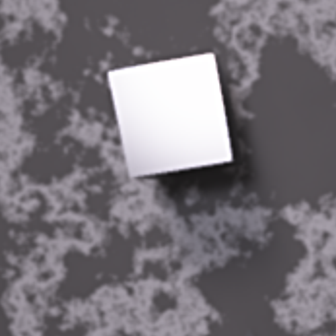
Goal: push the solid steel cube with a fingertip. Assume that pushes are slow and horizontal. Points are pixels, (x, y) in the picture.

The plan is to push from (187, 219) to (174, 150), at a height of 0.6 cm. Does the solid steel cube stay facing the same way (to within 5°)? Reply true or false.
false

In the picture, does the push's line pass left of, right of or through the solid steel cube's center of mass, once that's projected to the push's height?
Left of it

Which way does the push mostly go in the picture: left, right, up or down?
up
